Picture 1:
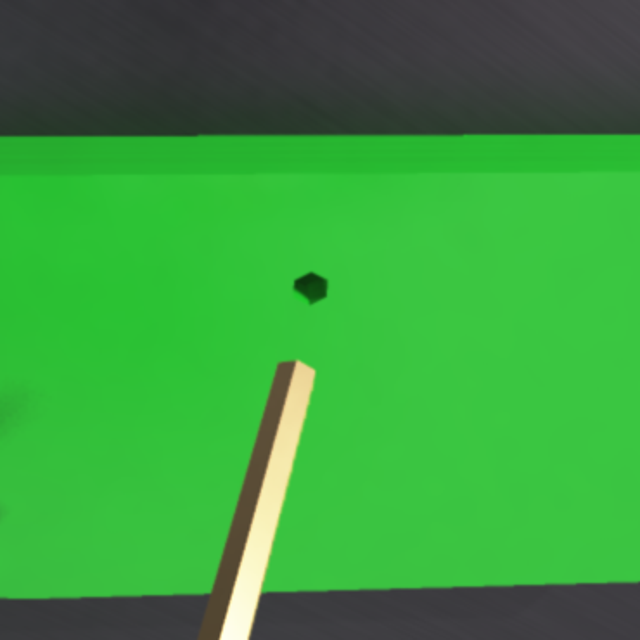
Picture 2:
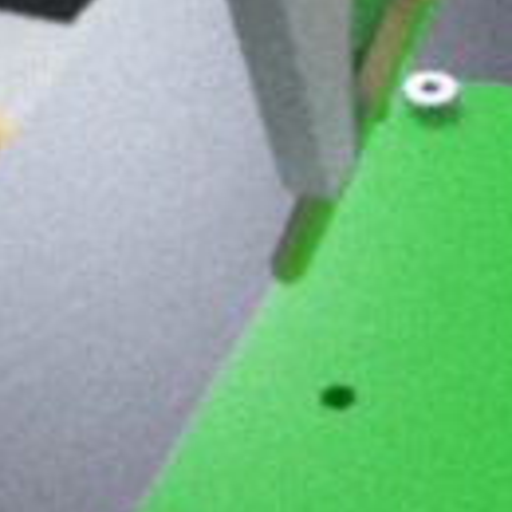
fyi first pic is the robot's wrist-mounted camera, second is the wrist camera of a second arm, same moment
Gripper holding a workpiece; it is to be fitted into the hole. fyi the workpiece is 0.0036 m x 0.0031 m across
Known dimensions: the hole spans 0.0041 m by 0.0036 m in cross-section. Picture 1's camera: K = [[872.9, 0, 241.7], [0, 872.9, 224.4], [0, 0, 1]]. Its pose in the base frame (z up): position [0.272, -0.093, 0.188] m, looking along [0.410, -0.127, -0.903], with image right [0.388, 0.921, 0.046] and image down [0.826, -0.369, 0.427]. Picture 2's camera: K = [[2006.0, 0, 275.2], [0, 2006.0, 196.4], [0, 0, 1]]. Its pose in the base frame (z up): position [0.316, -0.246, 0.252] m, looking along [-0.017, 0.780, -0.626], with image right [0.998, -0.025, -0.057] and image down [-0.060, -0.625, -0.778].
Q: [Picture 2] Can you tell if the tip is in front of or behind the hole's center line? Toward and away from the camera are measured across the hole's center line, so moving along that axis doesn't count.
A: in front

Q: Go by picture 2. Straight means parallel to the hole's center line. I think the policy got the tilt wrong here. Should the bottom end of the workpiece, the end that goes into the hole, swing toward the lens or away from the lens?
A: toward

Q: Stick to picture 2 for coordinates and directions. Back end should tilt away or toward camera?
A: away

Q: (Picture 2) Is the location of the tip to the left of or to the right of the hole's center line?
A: left

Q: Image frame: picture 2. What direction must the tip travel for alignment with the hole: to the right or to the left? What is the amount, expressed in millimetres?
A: right, 4.2 mm

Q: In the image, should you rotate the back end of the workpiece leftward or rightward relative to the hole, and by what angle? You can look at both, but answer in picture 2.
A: Leftward, 12°

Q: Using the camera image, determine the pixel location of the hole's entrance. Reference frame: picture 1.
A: [310, 288]

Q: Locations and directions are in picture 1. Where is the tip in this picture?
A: [296, 370]

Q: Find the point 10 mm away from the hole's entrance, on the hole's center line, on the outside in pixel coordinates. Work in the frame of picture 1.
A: [322, 341]

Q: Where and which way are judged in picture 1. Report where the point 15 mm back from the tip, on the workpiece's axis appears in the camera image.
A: [250, 541]

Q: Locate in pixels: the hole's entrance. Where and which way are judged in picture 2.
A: [338, 397]

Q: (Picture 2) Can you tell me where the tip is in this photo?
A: [286, 270]

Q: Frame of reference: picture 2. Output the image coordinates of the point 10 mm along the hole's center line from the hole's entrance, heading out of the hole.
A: [334, 324]

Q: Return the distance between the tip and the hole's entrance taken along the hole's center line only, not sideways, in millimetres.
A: 19.1 mm

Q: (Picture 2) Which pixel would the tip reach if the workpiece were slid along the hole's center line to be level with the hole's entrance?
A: [297, 413]

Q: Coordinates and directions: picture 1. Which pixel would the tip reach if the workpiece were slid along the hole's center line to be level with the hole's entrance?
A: [277, 263]

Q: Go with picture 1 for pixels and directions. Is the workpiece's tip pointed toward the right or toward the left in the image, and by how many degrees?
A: Toward the right, 22°

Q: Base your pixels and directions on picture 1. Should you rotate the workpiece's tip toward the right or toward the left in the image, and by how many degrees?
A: Toward the left, 22°
